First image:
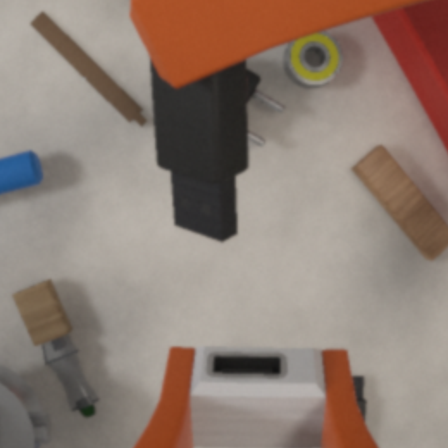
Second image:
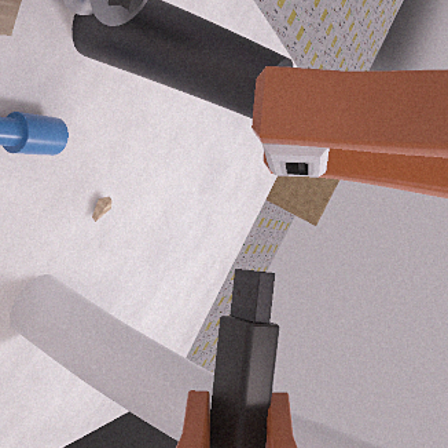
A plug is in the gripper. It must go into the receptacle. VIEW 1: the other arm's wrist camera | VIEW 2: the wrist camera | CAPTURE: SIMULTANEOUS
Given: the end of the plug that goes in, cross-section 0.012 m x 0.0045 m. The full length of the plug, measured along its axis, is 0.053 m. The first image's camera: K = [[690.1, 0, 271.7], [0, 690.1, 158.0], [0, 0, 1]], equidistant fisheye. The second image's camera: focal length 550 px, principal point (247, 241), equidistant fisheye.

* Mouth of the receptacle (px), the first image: (246, 365)
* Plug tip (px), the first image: (205, 230)
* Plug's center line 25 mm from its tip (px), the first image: (198, 96)
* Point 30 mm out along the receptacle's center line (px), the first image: (247, 226)
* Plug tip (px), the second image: (254, 270)
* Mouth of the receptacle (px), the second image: (297, 168)
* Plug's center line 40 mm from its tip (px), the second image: (237, 430)
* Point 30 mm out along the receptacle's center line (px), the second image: (292, 299)
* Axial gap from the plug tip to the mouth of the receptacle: 23.6 mm
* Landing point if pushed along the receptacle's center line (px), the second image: (258, 174)
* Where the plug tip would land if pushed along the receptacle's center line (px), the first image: (208, 332)

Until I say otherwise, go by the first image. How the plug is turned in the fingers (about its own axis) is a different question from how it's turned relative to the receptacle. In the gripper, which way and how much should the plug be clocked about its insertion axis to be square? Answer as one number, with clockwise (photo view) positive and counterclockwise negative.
-30°

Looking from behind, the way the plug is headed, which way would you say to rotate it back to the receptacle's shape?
Counterclockwise.

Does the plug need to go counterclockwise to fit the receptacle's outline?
Yes

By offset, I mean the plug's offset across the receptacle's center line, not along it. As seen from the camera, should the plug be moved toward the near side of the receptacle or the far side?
near

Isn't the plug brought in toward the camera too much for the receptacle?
No

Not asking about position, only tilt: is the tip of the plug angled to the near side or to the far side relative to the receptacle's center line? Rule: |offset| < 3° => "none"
Near side

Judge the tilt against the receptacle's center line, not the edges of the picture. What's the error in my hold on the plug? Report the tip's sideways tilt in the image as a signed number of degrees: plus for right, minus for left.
2°
